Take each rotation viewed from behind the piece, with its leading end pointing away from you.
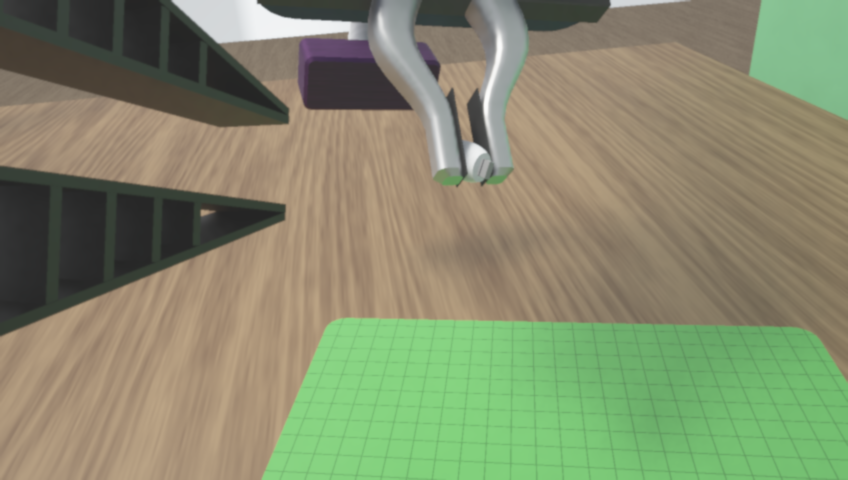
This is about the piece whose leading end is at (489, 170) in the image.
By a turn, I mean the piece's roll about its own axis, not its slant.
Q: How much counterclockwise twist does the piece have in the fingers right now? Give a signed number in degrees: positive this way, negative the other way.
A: +16.3
